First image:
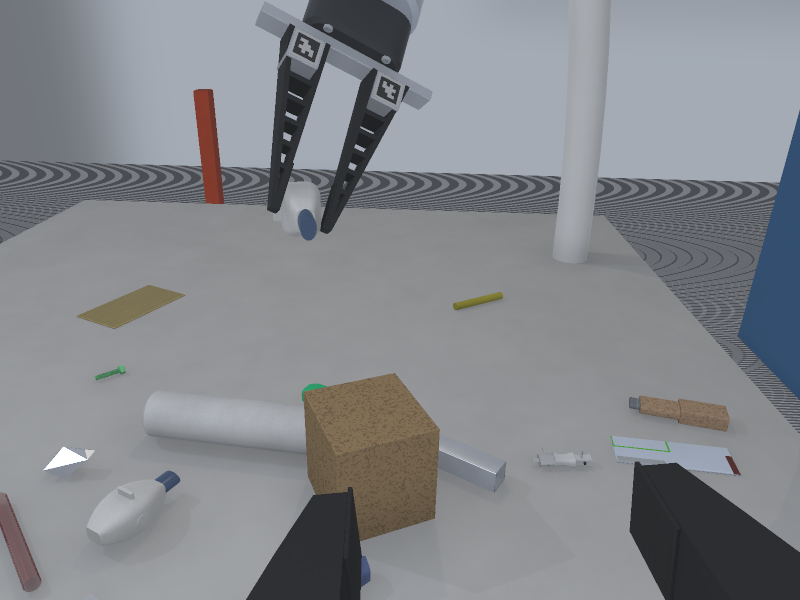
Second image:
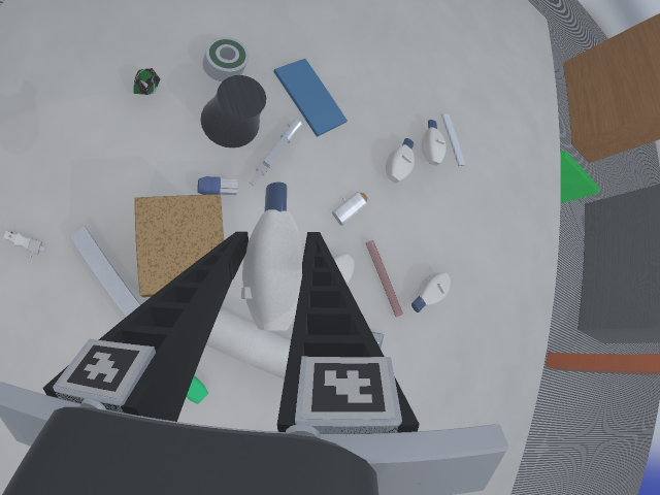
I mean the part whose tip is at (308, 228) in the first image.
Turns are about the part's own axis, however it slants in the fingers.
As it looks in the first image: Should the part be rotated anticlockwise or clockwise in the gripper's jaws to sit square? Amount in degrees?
26 degrees clockwise
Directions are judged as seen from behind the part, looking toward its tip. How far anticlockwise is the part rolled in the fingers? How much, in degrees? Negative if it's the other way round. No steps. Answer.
-26
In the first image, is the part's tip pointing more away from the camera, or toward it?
toward
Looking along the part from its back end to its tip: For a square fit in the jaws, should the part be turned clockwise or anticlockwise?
anticlockwise
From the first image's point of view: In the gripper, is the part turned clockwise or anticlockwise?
anticlockwise
